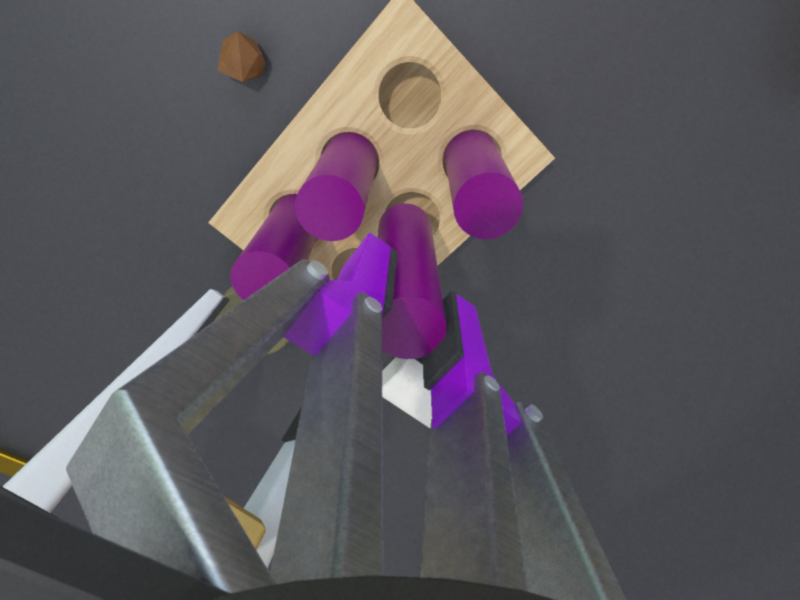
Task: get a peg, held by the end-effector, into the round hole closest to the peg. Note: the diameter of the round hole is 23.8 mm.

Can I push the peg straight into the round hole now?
Not yet. Swing the peg's back end 2° left, pivoting on its tip. Move the peg 2.7 mm right. Then guide it straight in.

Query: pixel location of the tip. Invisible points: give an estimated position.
[404, 228]

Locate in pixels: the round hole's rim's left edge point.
[383, 218]

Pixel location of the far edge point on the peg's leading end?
[403, 252]

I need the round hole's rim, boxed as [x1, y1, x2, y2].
[383, 192, 439, 246]

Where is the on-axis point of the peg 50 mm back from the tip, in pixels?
[407, 289]

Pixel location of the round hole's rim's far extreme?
[410, 246]

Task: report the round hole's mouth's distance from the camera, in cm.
23.1 cm

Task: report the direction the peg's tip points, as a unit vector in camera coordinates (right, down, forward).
[-0.02, -0.52, 0.86]

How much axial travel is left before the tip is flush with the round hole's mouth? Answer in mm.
11.9 mm

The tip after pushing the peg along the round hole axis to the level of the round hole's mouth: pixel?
[405, 218]

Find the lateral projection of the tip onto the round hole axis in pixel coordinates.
[411, 230]
